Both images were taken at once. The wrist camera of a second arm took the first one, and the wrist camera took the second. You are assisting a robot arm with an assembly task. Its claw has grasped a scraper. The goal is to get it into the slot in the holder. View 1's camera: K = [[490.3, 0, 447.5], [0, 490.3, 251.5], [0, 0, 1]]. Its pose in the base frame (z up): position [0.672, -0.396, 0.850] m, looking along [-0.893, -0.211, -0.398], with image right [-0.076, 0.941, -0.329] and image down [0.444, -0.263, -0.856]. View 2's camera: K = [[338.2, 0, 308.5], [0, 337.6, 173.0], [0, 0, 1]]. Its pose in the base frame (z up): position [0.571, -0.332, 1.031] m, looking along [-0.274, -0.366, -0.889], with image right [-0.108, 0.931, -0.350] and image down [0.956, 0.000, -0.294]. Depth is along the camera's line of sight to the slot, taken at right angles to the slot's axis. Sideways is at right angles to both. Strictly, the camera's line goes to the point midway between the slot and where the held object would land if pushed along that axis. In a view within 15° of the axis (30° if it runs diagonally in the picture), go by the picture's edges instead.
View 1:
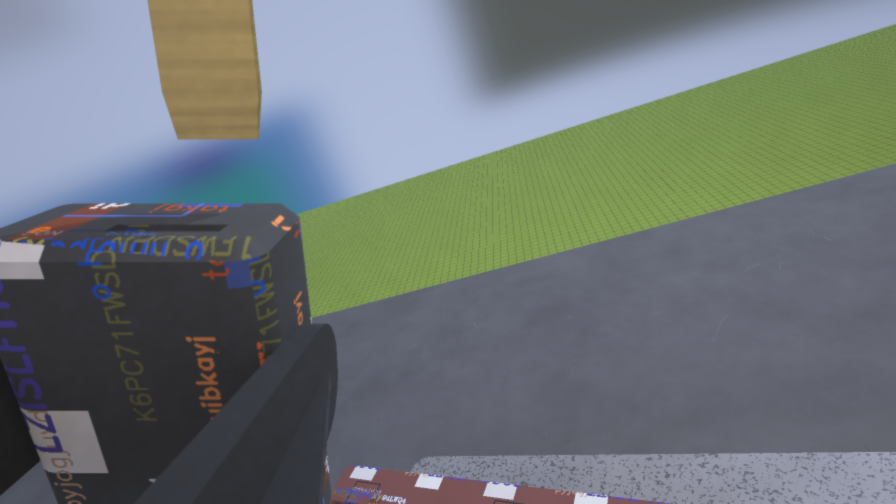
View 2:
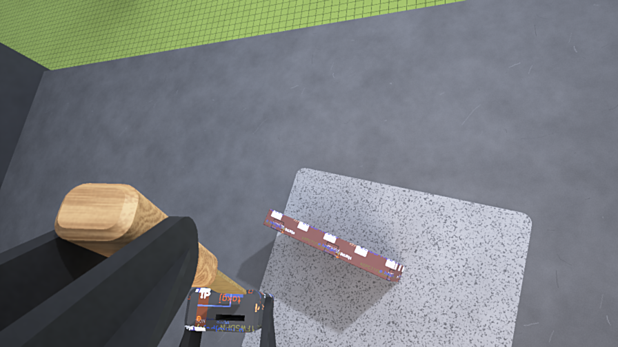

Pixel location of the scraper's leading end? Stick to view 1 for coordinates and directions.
(218, 139)

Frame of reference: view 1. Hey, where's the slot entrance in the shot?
(167, 227)

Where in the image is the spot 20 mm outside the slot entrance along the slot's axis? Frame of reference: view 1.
(138, 95)

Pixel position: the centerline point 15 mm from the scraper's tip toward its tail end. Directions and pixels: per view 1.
(206, 47)

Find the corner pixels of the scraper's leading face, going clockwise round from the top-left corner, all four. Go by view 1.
(177, 139), (180, 139), (259, 138), (257, 139)

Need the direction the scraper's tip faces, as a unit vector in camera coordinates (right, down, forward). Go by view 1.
[0.01, 0.96, 0.28]

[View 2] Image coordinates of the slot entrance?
(230, 317)

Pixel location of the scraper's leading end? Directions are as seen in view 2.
(234, 293)

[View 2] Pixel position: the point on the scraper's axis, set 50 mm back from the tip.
(211, 279)

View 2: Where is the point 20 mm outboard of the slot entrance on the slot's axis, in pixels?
(221, 319)

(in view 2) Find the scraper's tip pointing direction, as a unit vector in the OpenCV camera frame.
[0.02, 0.45, 0.89]

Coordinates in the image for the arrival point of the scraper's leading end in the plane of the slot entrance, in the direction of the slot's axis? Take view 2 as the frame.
(238, 293)

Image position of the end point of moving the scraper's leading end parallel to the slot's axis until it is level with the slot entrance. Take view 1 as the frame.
(229, 203)

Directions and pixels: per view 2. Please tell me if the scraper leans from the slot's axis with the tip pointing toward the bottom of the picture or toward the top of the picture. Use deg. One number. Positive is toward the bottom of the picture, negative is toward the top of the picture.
6

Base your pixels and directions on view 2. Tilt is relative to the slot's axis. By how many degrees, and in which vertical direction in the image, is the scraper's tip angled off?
6° down

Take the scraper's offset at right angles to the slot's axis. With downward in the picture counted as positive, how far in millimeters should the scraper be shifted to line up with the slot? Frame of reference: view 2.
+13.9 mm
